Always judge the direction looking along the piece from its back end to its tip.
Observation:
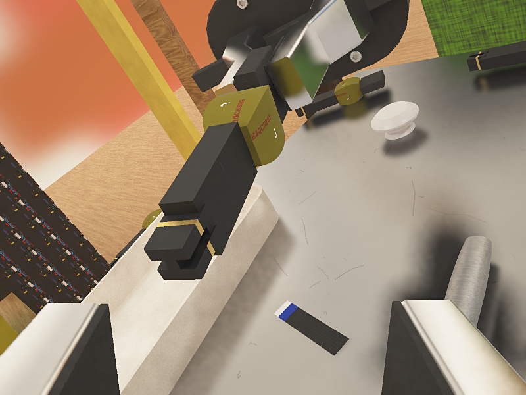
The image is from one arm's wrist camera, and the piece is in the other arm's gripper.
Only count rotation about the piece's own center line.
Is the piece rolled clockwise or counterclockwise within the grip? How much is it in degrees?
counterclockwise, 13°
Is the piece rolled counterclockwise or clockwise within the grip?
counterclockwise
